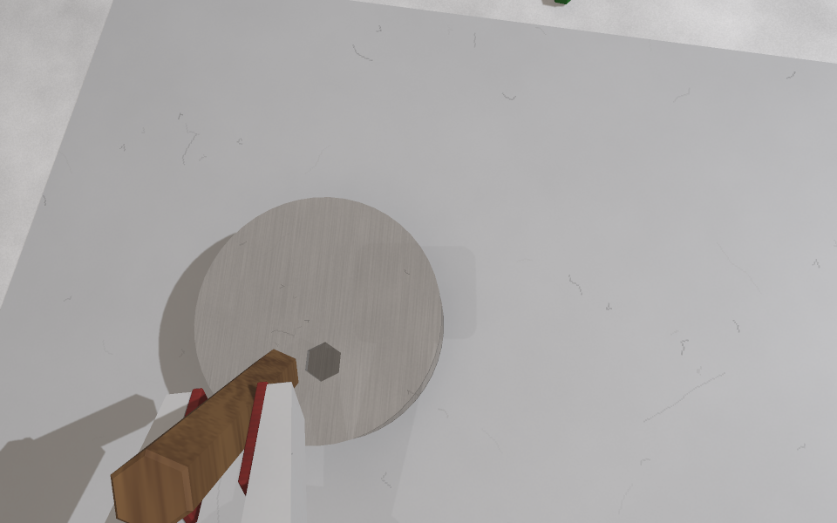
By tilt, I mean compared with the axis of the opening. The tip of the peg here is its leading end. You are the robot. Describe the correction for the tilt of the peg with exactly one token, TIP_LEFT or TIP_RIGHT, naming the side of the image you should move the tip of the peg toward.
TIP_RIGHT

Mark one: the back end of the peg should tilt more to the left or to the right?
left

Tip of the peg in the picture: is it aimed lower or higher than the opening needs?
higher

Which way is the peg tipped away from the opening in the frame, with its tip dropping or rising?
rising

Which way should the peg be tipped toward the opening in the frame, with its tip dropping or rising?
dropping

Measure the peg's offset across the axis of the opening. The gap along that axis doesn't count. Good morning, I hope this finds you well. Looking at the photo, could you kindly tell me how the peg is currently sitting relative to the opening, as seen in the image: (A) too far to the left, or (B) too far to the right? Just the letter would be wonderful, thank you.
A

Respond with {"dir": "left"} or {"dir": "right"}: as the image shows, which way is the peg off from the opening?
{"dir": "left"}

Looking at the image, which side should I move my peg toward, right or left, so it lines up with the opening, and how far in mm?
Right, 0.8 mm

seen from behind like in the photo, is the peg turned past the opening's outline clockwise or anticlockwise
anticlockwise

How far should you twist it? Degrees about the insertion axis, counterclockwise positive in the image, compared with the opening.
-9

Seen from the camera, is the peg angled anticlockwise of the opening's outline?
Yes

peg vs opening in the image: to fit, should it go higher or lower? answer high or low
high
